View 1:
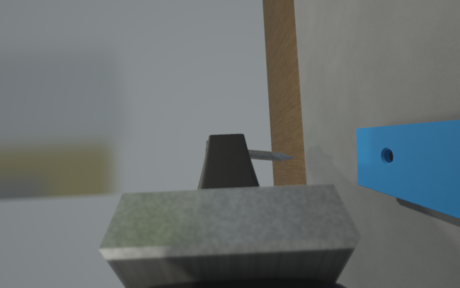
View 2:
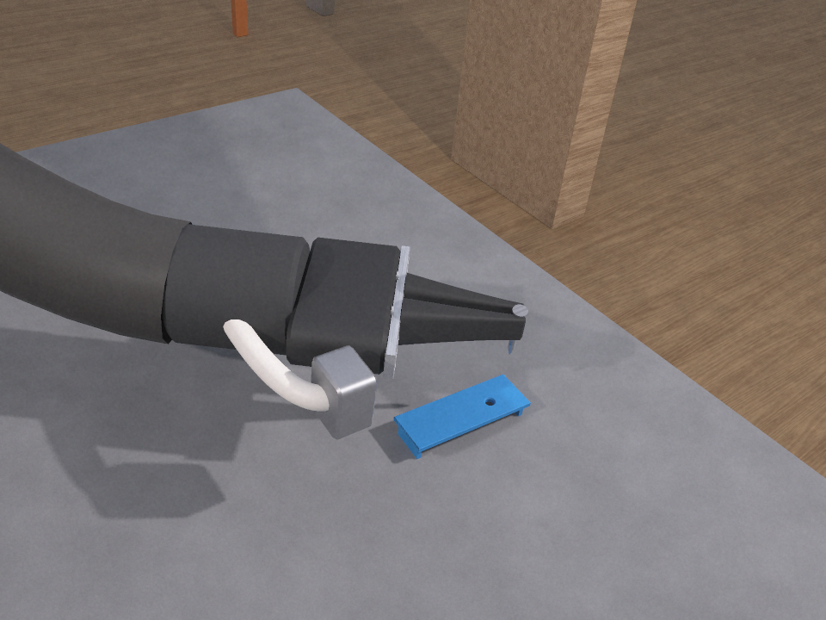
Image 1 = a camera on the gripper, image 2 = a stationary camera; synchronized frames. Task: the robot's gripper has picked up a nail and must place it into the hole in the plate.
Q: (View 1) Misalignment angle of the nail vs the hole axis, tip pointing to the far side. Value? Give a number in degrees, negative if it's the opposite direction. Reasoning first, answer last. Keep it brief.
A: If it were straight, the nail would be seen about 74° from end-on
It's seen about 68° from end-on
Its back end leans 74 - 68 = 6° to the near side, so its tip points to the far side
=> +6
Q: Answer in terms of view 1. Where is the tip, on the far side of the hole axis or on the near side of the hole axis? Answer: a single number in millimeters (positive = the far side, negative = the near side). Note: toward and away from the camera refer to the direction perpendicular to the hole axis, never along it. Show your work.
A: View 1: tip at x=293, y=157, hole at x=386, y=156
View 2: tip at x=509, y=354, hole at x=489, y=401
Let g be the gap along the axis, d the offset away from view 1's camera, and s the offset downward in view 1
s ≈ -1.4 mm
In view 1 it looks 36.9 mm out along the axis: 0.82 g + 0.57 d = 36.9
In view 2 it looks 6.5 mm across the axis (right is positive): 0.66 d - 0.75 s = 6.5
Solving: g = 39.3 mm, d = 8.3 mm
=> +8.3
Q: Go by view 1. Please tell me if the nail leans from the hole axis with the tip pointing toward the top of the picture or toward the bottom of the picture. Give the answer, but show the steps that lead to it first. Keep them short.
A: Tip at x=293, y=157
30 mm back along its center line: x=230, y=152
If it were straight, that would be at x=230, y=160
The difference has a component of 8.0 px toward the top of the picture
At about 2.15 px/mm, that's 8.0 / 2.15 = 3.7 mm
Its back end leans asin(3.7 / 30) = 7° that way, so its tip points toward the bottom of the picture
=> down
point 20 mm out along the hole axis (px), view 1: x=342, y=158
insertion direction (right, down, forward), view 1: [1.00, -0.05, 0.02]
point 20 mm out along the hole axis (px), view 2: x=493, y=379
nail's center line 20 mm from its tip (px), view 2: x=514, y=333
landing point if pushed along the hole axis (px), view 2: x=500, y=397
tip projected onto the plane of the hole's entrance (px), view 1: x=374, y=153
